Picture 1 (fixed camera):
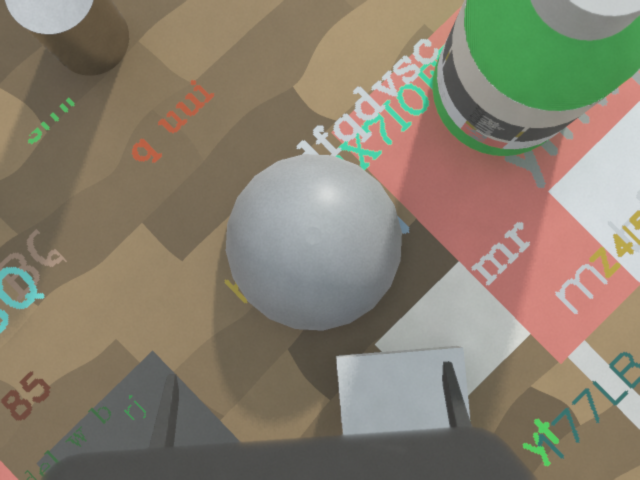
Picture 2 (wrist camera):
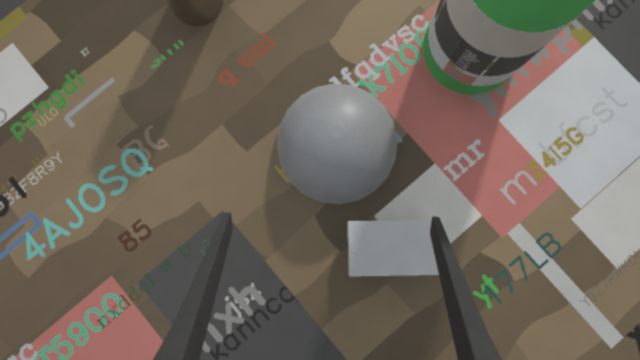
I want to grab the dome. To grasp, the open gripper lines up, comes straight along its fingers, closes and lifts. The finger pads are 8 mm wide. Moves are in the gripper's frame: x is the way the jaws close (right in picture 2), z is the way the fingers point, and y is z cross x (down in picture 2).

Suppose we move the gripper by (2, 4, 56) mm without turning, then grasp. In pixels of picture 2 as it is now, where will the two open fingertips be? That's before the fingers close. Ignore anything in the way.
(257, 151) and (414, 153)

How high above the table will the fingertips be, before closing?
21 mm

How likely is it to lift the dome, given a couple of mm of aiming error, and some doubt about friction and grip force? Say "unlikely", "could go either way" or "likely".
unlikely
